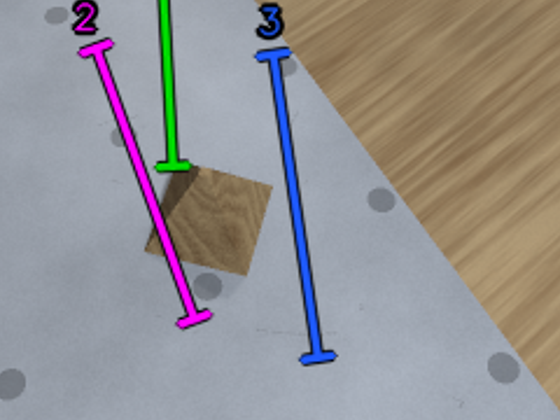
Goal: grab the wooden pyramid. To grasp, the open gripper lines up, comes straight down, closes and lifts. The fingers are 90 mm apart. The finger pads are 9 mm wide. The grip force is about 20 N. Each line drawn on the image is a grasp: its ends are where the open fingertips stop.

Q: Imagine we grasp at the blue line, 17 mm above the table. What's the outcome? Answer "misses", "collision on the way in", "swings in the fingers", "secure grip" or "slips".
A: misses
